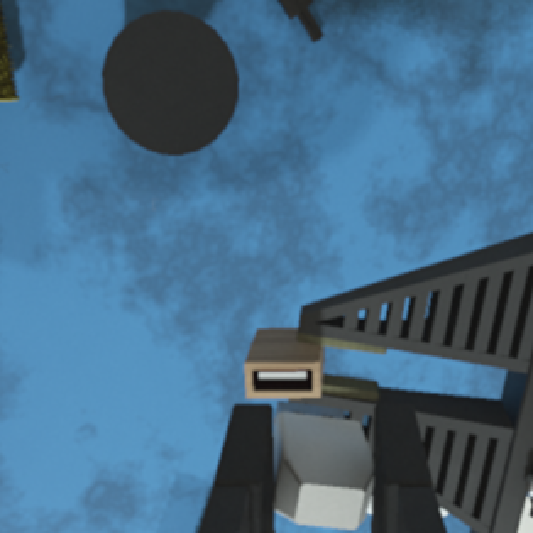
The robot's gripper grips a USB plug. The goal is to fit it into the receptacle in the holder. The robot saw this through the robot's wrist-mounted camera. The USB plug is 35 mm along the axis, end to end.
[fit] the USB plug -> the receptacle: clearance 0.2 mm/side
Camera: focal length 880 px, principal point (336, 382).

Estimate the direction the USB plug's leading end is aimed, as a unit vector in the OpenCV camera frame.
[-0.12, -0.34, 0.93]

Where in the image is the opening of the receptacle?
(282, 380)

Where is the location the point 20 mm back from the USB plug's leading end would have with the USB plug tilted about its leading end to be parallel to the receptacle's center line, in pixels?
(301, 464)

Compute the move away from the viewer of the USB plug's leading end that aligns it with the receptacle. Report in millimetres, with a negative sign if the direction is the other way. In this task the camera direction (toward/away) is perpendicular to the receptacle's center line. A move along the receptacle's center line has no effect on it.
1.6

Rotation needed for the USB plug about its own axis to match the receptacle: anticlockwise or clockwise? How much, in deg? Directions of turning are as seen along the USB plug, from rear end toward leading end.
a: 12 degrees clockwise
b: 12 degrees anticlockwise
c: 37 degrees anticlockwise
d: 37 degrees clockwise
b

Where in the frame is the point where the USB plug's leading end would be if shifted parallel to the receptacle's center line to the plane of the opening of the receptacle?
(313, 378)

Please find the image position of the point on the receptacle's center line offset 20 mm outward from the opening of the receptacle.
(273, 419)

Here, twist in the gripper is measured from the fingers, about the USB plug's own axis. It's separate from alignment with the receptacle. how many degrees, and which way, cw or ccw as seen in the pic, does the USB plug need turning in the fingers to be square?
10° ccw

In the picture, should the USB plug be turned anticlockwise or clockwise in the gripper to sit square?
anticlockwise

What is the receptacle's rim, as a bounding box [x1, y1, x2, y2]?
[251, 369, 313, 392]

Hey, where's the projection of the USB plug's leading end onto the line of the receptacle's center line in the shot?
(274, 417)

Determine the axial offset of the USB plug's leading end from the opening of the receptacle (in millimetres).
19.1

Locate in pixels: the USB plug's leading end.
(308, 415)

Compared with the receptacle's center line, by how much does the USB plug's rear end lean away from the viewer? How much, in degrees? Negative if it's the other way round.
-2

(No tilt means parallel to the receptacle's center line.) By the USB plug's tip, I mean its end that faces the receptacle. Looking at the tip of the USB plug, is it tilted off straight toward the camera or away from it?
Away
